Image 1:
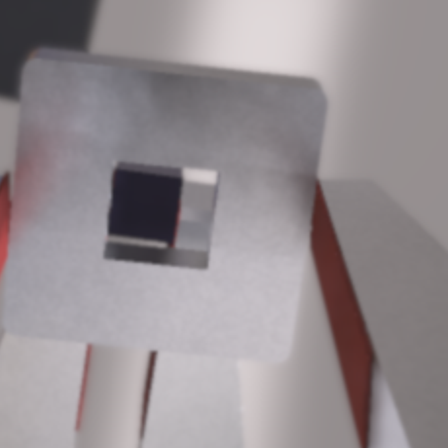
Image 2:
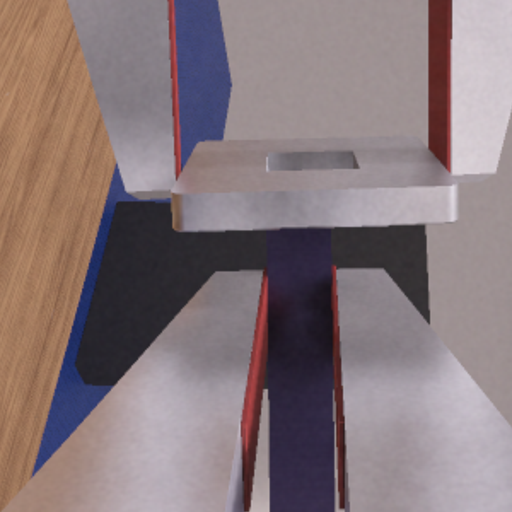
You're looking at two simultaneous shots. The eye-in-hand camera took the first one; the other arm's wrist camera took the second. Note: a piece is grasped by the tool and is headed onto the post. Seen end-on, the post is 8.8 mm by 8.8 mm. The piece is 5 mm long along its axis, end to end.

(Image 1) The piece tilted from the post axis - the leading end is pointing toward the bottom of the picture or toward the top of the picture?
Up
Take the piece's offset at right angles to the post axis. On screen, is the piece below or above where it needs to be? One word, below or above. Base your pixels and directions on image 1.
above
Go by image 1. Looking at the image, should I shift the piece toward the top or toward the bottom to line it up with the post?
Shift it toward the bottom of the image.
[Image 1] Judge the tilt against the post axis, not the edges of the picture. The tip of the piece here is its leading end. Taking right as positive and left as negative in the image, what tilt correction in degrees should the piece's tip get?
-2°
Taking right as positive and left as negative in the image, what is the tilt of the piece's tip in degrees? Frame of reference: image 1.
2°
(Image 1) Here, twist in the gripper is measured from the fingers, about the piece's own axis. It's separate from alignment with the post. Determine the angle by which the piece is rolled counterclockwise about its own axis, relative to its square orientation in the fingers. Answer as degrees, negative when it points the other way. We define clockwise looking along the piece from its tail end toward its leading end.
-6
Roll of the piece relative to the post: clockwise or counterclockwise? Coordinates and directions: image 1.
Counterclockwise
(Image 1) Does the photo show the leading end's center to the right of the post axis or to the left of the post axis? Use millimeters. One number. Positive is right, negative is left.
2
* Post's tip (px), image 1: [145, 206]
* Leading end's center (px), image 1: [162, 198]
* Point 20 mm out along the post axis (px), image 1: [143, 250]
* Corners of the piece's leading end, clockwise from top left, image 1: [30, 45], [325, 77], [285, 342], [8, 313]
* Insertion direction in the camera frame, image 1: [-0.03, -0.02, 1.00]
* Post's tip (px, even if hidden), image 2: [299, 222]
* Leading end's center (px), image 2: [312, 193]
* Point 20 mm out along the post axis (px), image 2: [297, 81]
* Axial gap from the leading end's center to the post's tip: 4 mm
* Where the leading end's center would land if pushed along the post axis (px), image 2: [312, 220]
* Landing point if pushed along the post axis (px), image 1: [161, 191]
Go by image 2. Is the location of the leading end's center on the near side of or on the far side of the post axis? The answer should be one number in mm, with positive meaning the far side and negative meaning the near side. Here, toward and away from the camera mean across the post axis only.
2
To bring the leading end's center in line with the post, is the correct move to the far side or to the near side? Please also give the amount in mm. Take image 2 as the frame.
2 mm to the near side
